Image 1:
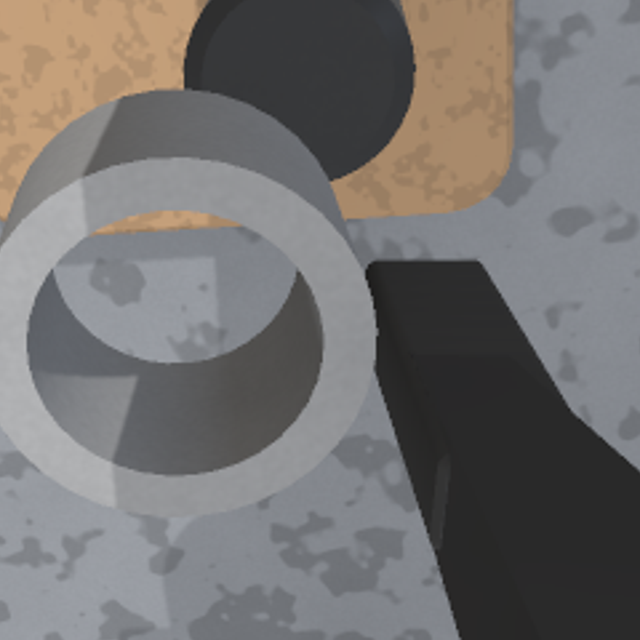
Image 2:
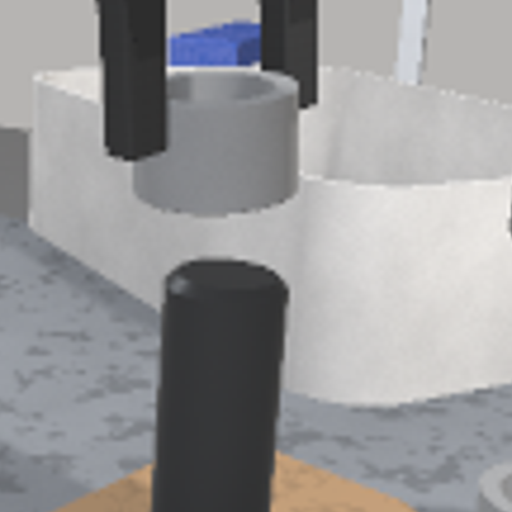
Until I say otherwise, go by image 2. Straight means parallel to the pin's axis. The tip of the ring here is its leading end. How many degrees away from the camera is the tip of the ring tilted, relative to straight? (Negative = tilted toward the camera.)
5°

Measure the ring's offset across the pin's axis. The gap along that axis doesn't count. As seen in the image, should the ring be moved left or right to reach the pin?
Right

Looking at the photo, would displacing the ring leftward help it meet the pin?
No

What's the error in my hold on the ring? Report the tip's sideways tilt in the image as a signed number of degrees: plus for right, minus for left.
5°

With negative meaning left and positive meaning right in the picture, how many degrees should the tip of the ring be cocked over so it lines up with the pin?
-5°

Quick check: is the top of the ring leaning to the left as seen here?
Yes.

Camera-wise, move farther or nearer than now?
Nearer

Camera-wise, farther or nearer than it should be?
Farther
